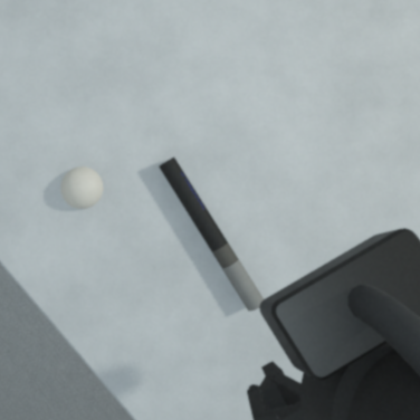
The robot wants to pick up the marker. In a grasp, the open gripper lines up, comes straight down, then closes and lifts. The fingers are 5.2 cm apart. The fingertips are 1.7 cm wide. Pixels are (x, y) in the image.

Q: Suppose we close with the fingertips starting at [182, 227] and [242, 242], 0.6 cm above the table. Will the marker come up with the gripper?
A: Yes
